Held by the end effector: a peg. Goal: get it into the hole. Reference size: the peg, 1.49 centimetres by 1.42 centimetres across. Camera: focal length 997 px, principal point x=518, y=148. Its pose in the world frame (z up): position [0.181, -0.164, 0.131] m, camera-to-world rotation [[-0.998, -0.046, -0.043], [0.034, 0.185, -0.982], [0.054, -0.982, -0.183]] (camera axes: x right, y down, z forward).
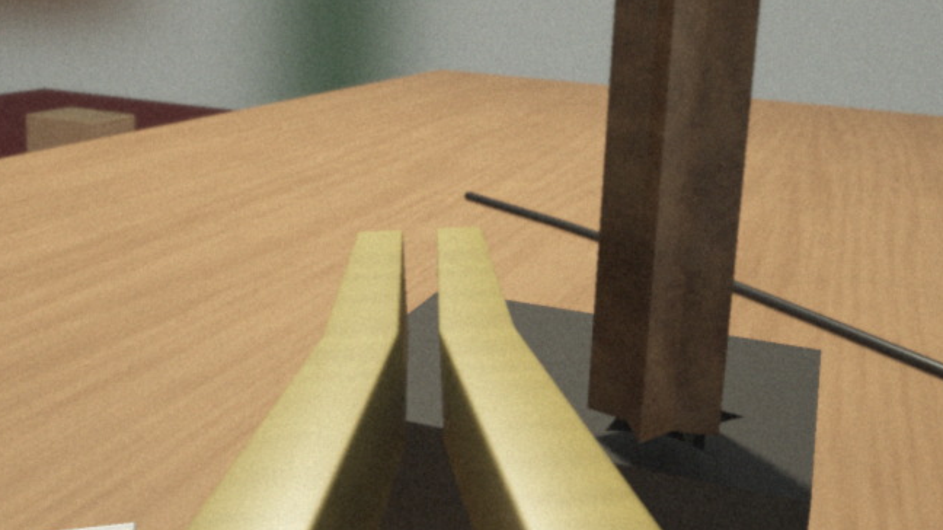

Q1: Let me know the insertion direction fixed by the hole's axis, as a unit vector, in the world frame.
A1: [0.00, 0.00, -1.00]

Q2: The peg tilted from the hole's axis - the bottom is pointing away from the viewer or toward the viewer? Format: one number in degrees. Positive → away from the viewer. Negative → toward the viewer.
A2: 1

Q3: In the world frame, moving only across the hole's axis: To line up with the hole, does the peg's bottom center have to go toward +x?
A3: No

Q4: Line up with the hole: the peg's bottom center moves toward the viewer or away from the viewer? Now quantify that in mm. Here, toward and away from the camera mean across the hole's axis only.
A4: Away, 6.7 mm

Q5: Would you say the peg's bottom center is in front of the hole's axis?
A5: Yes

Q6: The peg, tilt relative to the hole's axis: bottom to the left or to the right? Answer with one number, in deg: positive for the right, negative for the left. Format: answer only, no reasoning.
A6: 0

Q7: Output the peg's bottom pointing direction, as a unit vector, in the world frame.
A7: [-0.01, -0.01, -1.00]

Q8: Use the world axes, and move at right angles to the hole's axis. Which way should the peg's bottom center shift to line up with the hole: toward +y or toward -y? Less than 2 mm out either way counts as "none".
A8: -y
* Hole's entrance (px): x=665, y=412
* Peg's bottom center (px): x=656, y=412
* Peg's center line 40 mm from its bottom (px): x=685, y=60
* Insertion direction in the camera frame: [-0.05, 0.98, 0.18]
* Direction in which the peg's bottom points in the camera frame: [-0.05, 0.98, 0.20]
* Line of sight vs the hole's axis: 65°
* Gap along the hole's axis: 2.9 mm
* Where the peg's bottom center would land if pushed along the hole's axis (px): x=654, y=436
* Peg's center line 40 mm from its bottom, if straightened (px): x=686, y=60
